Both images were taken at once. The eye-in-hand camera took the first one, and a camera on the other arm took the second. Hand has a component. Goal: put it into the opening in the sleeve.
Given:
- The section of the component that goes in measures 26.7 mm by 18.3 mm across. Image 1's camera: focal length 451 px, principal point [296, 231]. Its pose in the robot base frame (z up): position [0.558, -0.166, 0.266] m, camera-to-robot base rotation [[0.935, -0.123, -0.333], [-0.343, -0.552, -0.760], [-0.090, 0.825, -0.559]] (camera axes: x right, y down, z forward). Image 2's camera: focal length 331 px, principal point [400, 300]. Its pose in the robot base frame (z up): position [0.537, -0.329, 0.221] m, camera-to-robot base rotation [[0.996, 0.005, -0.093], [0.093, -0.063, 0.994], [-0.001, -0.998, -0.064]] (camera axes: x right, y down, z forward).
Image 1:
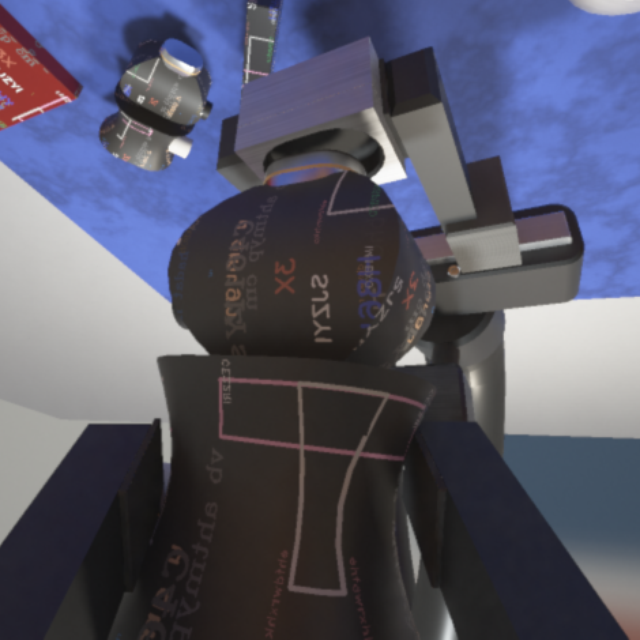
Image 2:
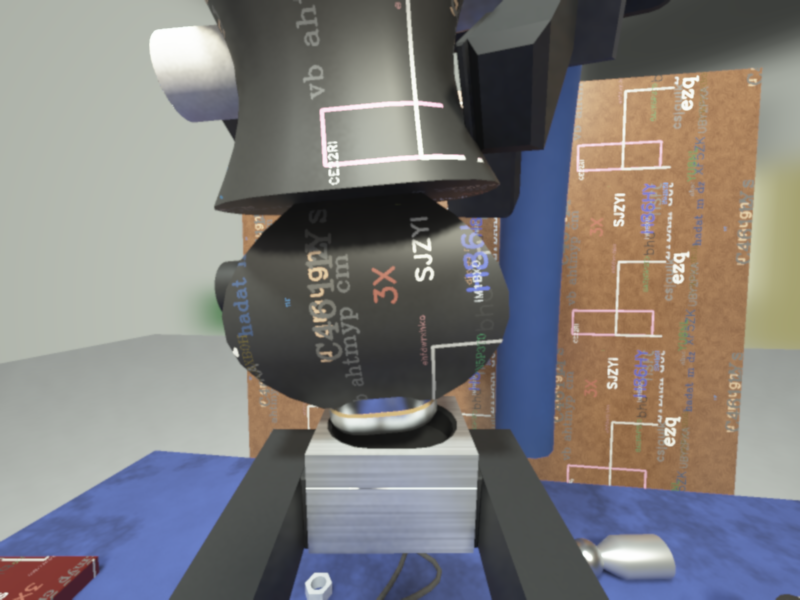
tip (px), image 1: [315, 171]
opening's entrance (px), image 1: [322, 164]
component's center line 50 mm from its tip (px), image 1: [293, 369]
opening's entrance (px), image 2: [392, 420]
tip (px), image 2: [384, 413]
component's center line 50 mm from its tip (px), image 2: [362, 209]
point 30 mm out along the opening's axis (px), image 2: [393, 303]
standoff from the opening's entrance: 0.19 cm
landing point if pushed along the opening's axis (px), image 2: [384, 419]
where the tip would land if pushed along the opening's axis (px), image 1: [315, 166]

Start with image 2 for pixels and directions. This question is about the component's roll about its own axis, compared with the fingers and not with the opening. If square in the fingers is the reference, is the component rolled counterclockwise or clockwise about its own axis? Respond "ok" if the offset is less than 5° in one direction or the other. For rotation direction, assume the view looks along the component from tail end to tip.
counterclockwise

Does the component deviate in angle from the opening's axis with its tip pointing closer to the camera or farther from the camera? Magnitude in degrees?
farther, 2°

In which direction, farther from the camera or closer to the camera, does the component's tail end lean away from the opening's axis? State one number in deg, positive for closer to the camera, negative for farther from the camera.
2

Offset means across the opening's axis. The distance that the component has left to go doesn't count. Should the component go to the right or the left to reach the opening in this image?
The right

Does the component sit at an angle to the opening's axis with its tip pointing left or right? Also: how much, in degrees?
right, 6°

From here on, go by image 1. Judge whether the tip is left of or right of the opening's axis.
left

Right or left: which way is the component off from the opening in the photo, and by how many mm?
Left, 1.9 mm
